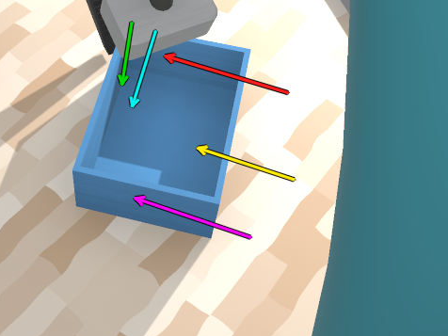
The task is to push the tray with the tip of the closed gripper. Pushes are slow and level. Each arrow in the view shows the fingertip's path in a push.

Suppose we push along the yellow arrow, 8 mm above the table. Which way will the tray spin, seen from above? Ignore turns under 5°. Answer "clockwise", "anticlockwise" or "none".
none
